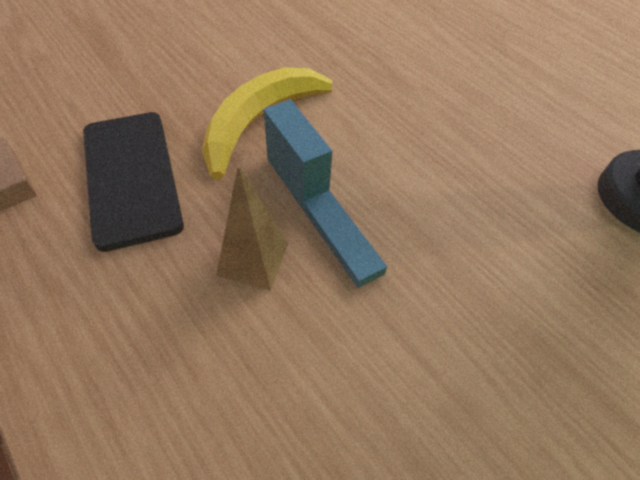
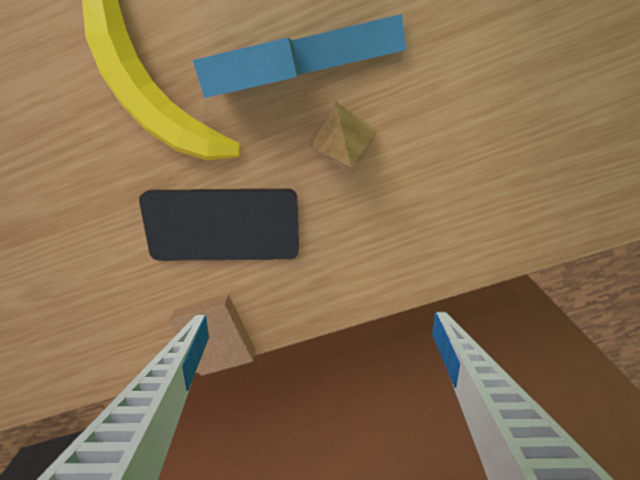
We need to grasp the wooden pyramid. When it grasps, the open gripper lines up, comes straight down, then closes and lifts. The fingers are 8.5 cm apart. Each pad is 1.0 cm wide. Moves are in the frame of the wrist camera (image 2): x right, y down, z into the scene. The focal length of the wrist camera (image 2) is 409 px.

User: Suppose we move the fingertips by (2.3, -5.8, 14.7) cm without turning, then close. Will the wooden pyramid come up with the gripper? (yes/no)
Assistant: no
